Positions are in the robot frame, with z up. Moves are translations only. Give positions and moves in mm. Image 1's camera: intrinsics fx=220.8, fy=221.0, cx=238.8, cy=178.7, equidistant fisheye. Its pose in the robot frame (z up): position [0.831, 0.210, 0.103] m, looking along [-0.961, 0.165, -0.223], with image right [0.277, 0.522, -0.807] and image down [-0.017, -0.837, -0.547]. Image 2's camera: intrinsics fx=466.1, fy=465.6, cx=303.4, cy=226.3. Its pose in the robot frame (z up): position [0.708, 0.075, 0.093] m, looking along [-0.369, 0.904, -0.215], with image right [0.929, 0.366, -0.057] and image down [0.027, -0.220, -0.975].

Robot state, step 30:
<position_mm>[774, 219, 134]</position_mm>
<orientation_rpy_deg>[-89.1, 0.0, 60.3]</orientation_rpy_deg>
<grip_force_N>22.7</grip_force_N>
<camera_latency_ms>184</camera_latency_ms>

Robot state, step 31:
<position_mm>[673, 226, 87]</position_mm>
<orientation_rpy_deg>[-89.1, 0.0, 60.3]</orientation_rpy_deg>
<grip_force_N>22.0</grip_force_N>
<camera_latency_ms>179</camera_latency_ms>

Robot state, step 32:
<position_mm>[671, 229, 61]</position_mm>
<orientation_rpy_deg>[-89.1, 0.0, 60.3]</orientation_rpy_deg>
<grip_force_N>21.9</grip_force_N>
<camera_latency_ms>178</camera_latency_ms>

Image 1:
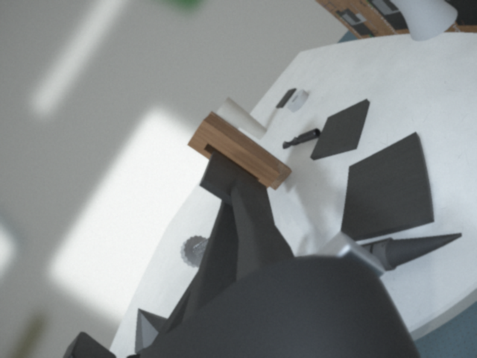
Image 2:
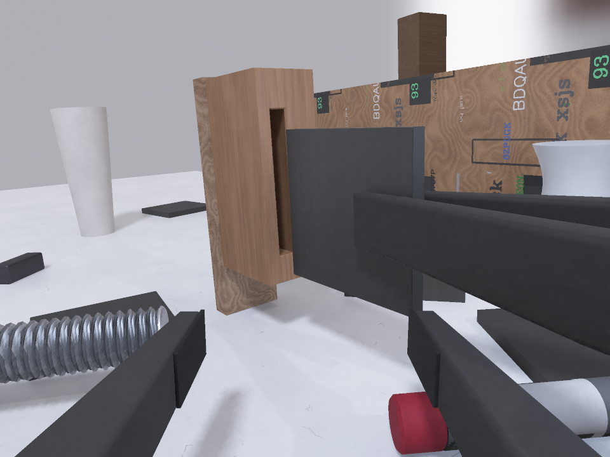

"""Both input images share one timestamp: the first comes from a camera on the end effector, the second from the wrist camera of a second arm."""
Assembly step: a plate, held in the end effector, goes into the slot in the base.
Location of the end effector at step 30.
[774, 219, 134]
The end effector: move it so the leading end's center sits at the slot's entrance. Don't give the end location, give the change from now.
[-7, 3, 8]
